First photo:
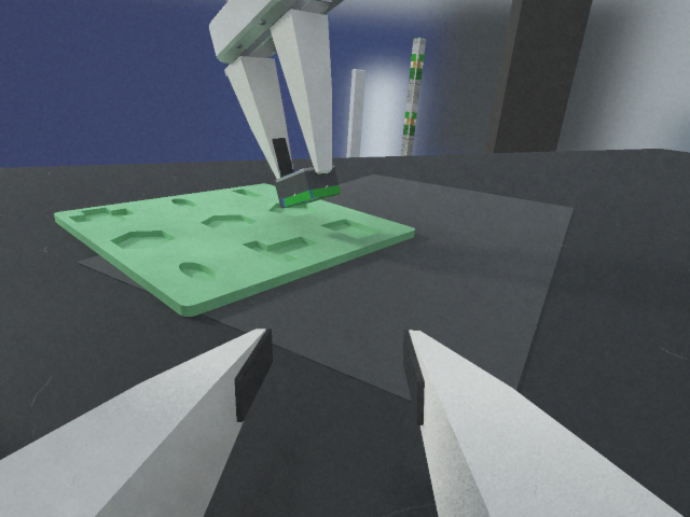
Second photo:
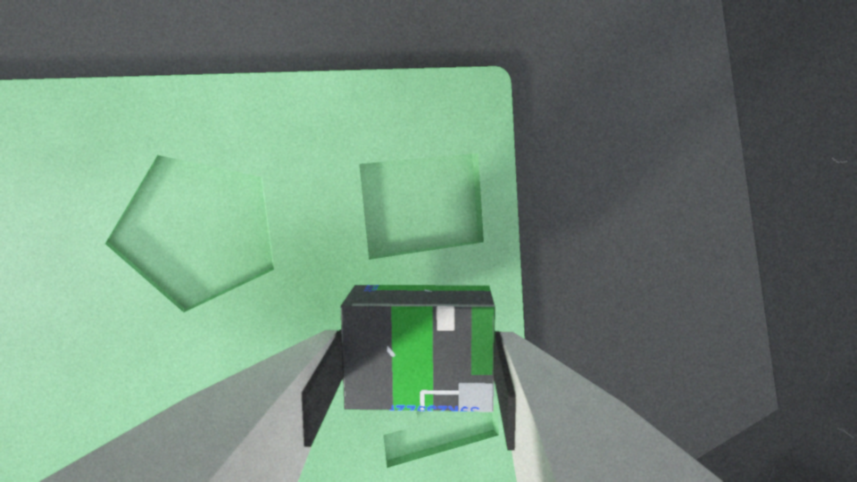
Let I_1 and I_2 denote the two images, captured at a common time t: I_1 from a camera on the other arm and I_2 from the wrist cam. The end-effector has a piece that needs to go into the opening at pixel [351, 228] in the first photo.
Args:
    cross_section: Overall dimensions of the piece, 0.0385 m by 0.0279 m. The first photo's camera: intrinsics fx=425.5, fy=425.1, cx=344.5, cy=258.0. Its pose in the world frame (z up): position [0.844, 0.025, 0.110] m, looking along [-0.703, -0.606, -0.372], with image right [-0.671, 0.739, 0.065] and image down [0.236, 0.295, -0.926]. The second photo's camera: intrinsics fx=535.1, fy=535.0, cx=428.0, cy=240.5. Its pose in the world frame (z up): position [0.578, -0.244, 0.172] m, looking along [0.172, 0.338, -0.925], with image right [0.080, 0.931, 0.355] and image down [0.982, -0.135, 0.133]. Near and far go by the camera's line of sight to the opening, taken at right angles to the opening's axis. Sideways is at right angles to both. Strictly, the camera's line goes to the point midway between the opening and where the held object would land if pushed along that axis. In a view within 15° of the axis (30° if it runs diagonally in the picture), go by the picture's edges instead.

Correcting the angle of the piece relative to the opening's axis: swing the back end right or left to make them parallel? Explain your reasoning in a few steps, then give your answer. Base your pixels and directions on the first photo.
Leading end at (310, 201)
20 mm back along its center line: (303, 174)
If it were straight, that would be at (311, 174)
The difference has a component of 7.9 px left
At about 1.38 px/mm, that's 7.9 / 1.38 = 5.7 mm
Its back end leans asin(5.7 / 20) = 17° that way, so its leading end points right
Answer: Right
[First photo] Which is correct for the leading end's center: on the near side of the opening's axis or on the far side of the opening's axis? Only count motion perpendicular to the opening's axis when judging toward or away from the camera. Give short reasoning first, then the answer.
The first photo: leading end at (310, 201), opening at (351, 228)
The second photo: leading end at (422, 330), opening at (424, 205)
Let g be the gap along the axis, d the offset away from the first photo's camera, and s the offset to the right in the first photo
s ≈ -32.3 mm
In the first photo it looks 17.6 mm out along the axis: 0.95 g + 0.3 d + 0.02 s = 17.6
In the second photo it looks 6.5 mm out along the axis: 0.36 g - 0.81 d + 0.46 s = 6.5
Solving: g = 24.1 mm, d = -15.6 mm
Answer: Near side
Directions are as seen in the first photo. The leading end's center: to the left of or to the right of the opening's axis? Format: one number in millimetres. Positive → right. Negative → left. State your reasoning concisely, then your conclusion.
Leading end at (310, 201), opening at (351, 228)
Gap along the axis ≈ 24.0 mm
Pushed straight in, it lands at (309, 232)
Its miss has a component of 41.5 px left
Scale that way ≈ 1.29 px/mm
Offset = 41.5 / 1.29 = 32.2 mm
Answer: -32.2
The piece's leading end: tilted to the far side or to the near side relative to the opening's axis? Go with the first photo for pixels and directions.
Near side
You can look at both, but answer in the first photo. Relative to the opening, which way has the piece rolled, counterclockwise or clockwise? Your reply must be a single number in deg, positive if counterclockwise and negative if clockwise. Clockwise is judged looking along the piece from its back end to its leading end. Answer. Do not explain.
-4
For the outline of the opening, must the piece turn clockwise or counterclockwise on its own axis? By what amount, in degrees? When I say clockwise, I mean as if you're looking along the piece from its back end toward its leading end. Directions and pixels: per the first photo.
4° counterclockwise
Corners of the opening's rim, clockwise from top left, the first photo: (319, 225), (345, 218), (383, 231), (358, 239)
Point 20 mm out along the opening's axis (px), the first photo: (353, 203)
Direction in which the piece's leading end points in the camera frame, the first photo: [0.23, 0.97, 0.10]
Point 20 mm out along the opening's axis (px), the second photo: (448, 210)
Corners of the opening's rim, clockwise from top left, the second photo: (359, 163), (478, 153), (483, 242), (368, 259)
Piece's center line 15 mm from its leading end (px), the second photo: (419, 350)
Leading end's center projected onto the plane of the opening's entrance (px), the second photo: (397, 310)
